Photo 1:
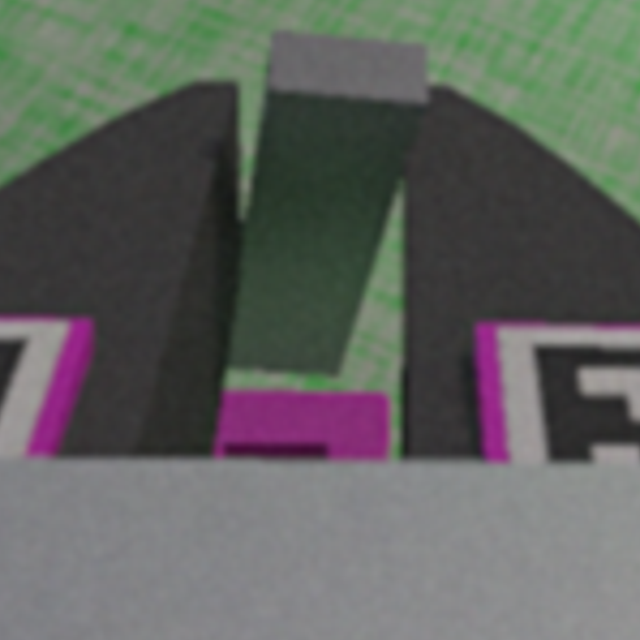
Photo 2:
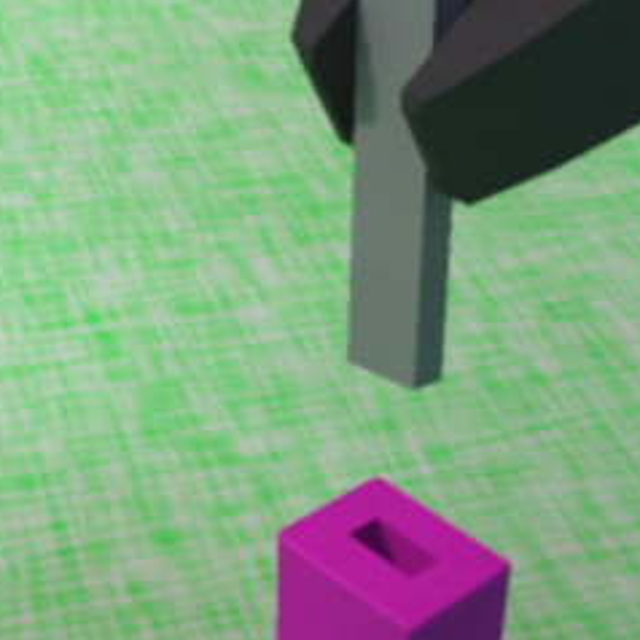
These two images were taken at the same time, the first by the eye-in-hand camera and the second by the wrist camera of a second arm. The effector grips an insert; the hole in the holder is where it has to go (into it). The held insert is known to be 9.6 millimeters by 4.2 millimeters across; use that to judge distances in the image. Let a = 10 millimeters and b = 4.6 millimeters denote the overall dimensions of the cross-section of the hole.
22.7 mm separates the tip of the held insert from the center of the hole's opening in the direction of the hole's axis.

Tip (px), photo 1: [283, 350]
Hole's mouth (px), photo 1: [275, 464]
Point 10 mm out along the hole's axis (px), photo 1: [270, 417]
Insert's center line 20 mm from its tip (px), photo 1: [306, 251]
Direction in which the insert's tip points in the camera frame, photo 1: [-0.17, 0.47, 0.86]
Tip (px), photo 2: [394, 370]
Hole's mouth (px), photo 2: [393, 547]
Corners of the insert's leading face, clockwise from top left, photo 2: [347, 361], [375, 351], [442, 380], [413, 391]
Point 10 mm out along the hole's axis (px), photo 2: [398, 476]
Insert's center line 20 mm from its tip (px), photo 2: [402, 182]
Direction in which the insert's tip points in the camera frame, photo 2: [-0.05, 0.88, 0.47]
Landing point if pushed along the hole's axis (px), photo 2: [383, 539]
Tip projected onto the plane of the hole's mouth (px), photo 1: [293, 465]
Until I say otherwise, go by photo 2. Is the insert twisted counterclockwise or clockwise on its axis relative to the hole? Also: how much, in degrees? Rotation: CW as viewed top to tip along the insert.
0 degrees
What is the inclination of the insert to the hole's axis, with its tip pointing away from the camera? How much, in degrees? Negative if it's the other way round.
-10
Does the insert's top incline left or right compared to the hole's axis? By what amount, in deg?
1 degree left
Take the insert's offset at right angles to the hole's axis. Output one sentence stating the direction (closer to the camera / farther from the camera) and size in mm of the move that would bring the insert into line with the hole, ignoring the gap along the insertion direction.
Move it 1.2 mm closer to the camera.
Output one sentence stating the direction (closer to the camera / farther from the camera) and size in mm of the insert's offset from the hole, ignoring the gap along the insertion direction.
The insert is 1.2 mm farther from the camera.
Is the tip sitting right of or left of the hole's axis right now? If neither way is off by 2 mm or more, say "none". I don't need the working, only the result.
none
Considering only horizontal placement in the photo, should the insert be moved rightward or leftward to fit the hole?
It should be moved rightward.
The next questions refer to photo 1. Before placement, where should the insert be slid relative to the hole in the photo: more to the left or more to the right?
It should be slid more to the left.
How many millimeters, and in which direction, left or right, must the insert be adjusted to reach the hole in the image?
1.7 mm, left
